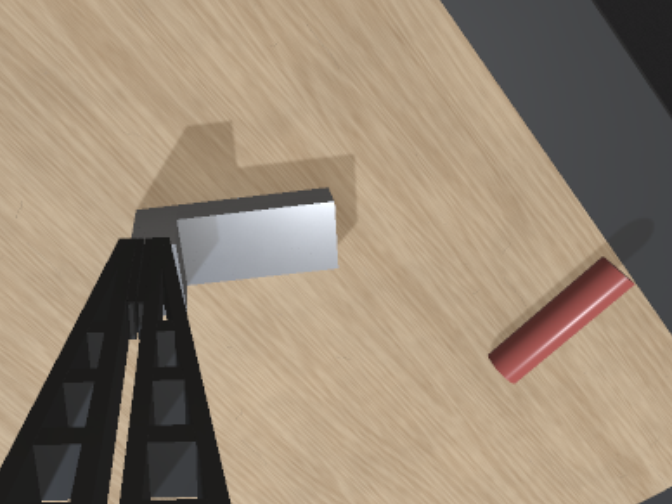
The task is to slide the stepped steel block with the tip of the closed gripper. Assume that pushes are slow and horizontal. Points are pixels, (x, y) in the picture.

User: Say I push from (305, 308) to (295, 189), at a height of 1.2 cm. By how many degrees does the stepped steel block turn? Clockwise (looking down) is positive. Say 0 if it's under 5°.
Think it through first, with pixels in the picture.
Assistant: In the picture, it goes mostly up.
The center of mass is at (218, 245).
The push's line passes right of the center of mass.
Pushing up, right of the center of mass, turns it counterclockwise.
Answer: -42
